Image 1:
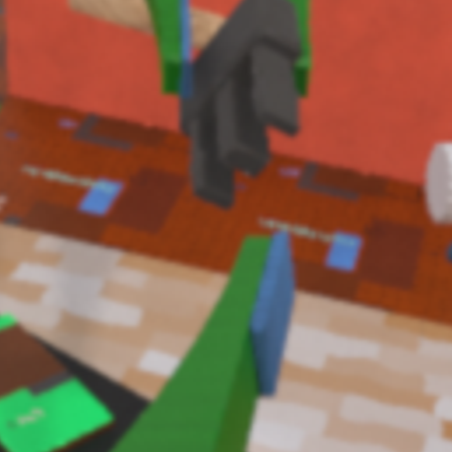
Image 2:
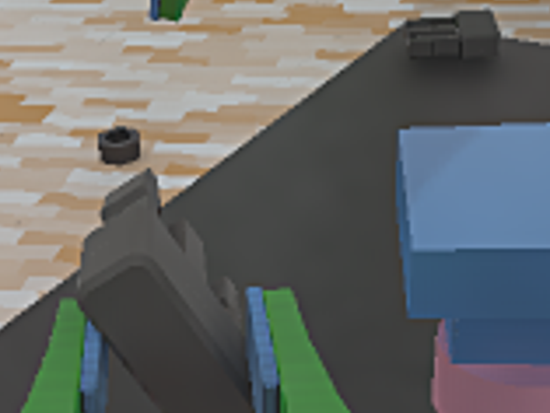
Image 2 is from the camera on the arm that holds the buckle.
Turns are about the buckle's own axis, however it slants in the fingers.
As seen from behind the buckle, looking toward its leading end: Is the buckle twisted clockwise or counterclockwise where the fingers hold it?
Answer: counterclockwise
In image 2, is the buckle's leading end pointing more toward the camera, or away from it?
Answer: away
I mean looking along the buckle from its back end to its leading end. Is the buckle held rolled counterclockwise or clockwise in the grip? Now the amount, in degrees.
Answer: counterclockwise, 31.1 degrees
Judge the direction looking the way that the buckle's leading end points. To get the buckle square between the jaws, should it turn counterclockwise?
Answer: no
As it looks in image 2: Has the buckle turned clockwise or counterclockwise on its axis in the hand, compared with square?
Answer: counterclockwise
